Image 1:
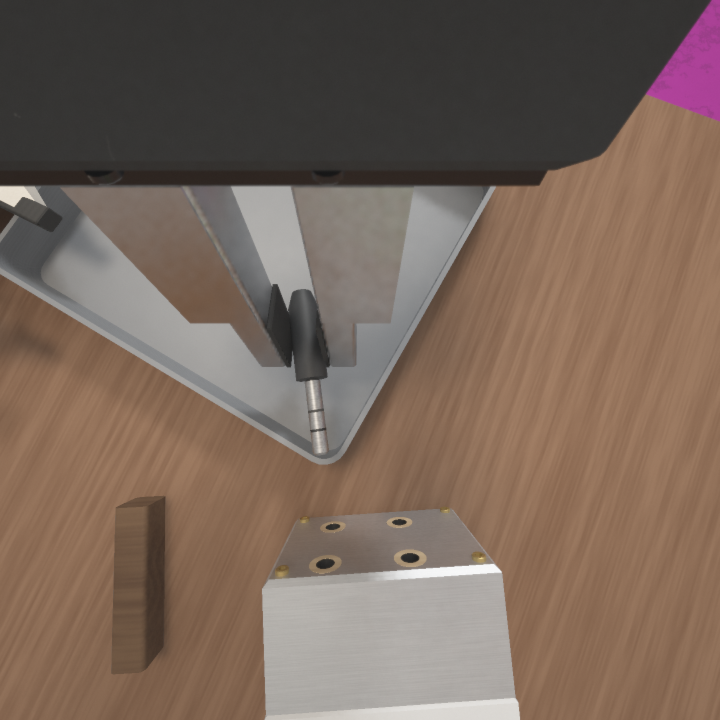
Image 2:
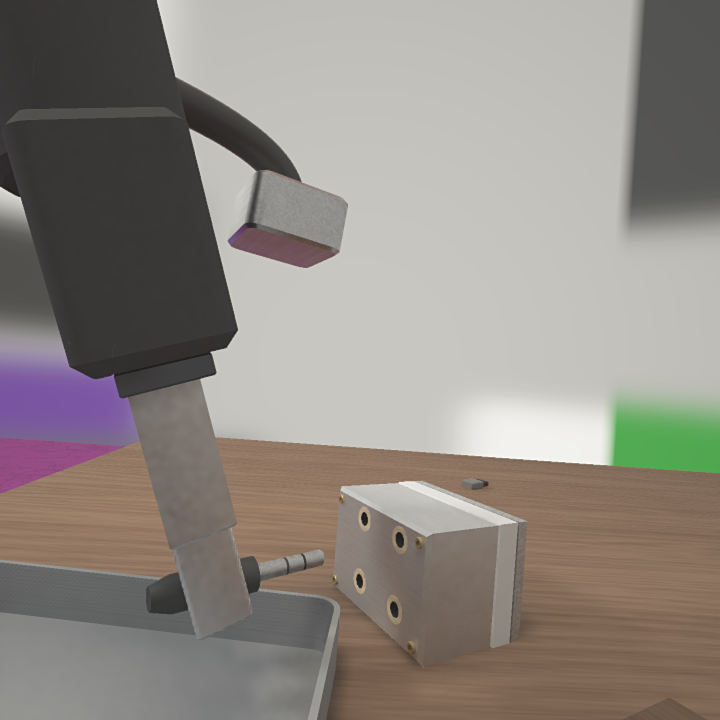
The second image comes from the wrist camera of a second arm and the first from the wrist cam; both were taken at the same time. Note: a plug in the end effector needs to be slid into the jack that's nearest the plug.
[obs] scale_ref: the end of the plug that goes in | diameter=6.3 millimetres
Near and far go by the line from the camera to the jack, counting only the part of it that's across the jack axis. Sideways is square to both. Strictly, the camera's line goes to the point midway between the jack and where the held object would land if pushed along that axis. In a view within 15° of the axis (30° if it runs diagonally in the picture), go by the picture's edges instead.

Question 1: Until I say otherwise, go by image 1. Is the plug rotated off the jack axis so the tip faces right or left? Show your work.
Tip at (321, 454)
50 mm back along its center line: (306, 331)
If it were straight, that would be at (314, 329)
The difference has a component of 8.7 px left
At about 2.44 px/mm, that's 8.7 / 2.44 = 3.6 mm
Its tail end leans asin(3.6 / 50) = 4° that way, so its tip points right
Answer: right

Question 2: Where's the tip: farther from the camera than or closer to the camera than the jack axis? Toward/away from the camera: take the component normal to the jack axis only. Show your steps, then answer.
Image 1: tip at (321, 454), jack at (325, 563)
Image 2: tip at (322, 557), jack at (399, 539)
Let g be the gap along the axis, d the offset away from image 1's camera, and s the offset to the right in image 1
s ≈ 0.6 mm
In image 1 it looks 35.9 mm out along the axis: 0.89 g + 0.45 d = 35.9
In image 2 it looks 2.8 mm across the axis (down is positive): 0.97 d - 0.25 s = 2.8
Solving: g = 38.8 mm, d = 3.0 mm
Answer: farther

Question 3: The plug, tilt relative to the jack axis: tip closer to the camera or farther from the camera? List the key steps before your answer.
If it were straight, the plug would be seen about 80° from end-on
It's seen about 84° from end-on
Its tail end leans 84 - 80 = 4° farther from the camera, so its tip points closer to the camera
Answer: closer
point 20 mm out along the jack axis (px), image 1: (322, 507)
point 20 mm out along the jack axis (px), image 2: (361, 544)
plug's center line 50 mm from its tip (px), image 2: (200, 586)
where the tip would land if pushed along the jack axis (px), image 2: (399, 546)
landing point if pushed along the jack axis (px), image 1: (326, 559)

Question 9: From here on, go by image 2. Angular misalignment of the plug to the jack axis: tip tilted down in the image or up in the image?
up

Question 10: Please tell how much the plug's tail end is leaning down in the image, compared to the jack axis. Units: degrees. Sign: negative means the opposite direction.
+5

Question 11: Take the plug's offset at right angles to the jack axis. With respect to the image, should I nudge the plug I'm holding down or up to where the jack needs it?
up

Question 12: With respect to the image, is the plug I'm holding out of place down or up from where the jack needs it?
down
